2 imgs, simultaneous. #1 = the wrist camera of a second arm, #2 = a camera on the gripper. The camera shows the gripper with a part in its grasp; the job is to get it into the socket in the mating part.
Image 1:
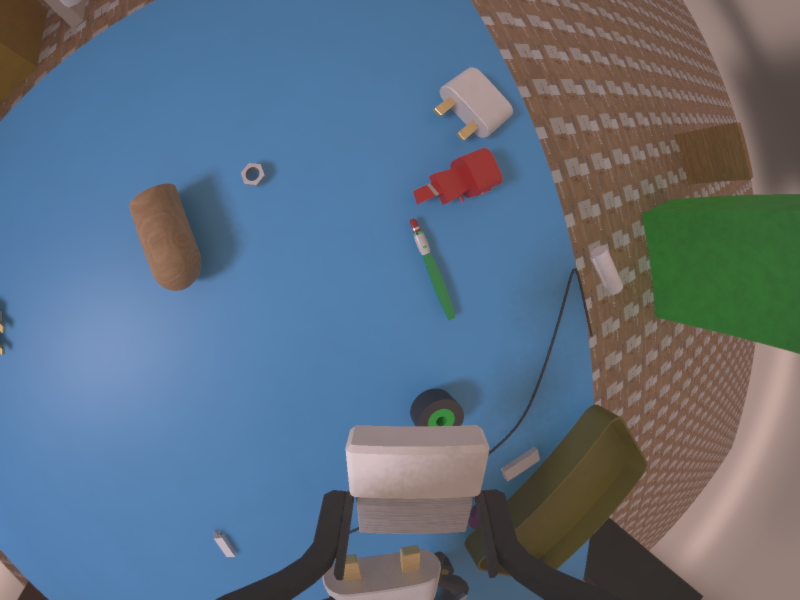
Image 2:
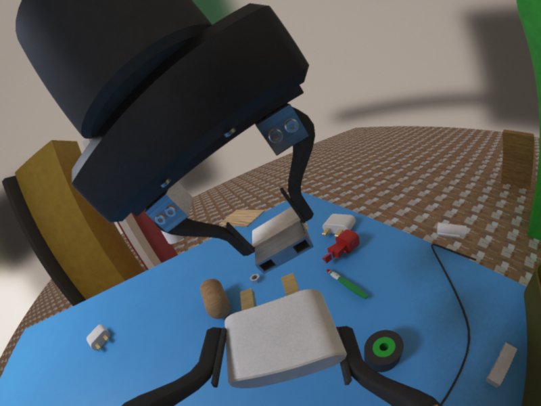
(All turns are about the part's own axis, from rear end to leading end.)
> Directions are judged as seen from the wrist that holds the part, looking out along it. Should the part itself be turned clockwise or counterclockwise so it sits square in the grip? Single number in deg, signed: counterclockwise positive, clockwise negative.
-21
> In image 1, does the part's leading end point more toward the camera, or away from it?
Toward
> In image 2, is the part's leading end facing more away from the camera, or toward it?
Away
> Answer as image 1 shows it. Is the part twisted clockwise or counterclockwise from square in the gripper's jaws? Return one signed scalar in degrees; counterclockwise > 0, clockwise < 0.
-21
